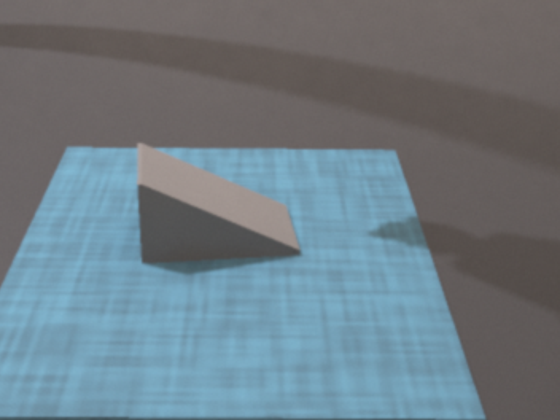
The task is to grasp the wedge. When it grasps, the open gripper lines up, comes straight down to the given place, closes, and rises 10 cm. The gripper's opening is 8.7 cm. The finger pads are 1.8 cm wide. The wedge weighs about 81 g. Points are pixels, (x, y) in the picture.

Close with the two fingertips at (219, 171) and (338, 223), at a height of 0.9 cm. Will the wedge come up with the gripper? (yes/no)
no
